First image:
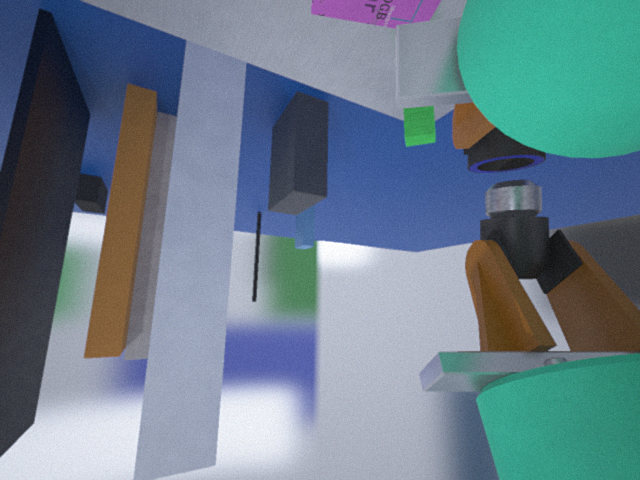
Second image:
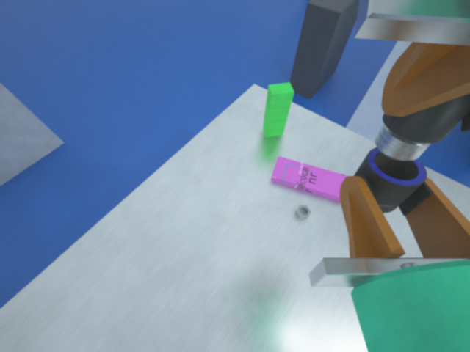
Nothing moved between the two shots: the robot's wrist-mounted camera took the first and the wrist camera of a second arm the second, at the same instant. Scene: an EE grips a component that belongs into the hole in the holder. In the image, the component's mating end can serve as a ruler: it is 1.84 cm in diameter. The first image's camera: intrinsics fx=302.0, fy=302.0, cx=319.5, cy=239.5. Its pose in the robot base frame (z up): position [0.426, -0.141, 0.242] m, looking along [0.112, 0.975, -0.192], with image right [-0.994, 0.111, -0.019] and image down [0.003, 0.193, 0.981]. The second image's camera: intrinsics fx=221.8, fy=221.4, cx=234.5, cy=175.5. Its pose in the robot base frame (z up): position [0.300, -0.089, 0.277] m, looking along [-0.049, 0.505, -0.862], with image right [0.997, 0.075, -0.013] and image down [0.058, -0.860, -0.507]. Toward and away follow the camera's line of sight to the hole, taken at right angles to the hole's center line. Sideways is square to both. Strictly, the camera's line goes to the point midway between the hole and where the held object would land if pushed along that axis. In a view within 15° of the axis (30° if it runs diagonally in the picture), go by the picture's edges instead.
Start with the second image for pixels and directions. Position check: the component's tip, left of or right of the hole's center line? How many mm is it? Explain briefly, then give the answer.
Tip at [393, 150], hole at [395, 164]
Gap along the axis ≈ 6.7 mm
Pushed straight in, it lands at [385, 160]
Its miss has a component of 10.8 px left
Scale that way ≈ 2.45 px/mm
Offset = 10.8 / 2.45 = 4.4 mm
Answer: Left, 4.4 mm
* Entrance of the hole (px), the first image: [504, 164]
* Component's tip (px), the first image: [511, 183]
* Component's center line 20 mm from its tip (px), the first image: [512, 234]
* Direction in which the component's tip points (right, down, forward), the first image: [0.00, -1.00, 0.03]
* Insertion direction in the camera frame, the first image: [0.00, -1.00, 0.03]
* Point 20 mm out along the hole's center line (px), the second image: [424, 130]
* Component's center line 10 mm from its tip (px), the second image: [406, 132]
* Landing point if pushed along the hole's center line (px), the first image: [511, 166]
